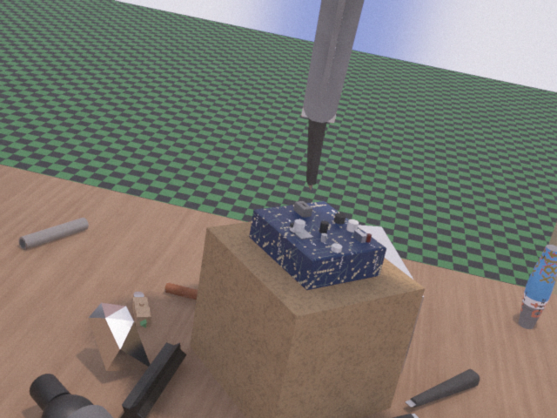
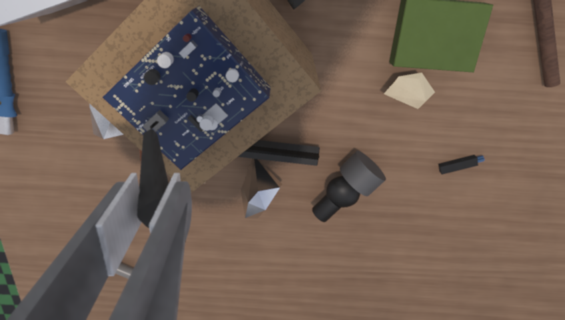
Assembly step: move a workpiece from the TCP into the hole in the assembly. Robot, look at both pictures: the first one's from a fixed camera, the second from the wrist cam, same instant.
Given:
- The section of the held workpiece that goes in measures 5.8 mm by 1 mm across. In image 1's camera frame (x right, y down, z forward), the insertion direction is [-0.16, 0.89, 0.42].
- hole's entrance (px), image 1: (303, 204)
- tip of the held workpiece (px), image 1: (310, 188)
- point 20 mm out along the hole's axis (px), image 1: (309, 177)
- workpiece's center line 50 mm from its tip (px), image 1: (317, 125)
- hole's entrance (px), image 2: (154, 124)
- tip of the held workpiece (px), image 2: (150, 131)
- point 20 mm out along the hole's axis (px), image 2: (142, 140)
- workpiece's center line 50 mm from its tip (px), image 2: (154, 185)
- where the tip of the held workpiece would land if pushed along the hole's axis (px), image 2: (157, 121)
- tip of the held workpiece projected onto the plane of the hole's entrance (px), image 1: (306, 206)
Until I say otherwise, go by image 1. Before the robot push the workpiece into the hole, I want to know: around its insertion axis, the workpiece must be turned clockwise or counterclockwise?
Counterclockwise
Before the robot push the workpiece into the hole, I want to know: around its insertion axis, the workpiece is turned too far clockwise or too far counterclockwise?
Too far clockwise
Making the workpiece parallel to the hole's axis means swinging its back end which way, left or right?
right
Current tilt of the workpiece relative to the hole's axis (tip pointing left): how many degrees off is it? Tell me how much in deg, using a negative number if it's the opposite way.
-4
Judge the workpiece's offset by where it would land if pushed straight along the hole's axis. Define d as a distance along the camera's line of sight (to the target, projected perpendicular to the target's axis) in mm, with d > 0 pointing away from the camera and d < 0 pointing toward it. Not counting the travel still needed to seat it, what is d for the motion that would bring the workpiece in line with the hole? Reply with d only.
2.4
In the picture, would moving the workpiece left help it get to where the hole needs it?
Yes
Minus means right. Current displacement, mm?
-2.1 mm
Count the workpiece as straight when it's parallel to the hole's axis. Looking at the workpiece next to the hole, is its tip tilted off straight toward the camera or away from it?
Its tip is tilted off away from the camera.
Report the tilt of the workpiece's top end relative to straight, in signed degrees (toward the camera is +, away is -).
+18°
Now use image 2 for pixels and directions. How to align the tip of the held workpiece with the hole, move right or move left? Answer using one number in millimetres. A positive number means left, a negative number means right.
2.3
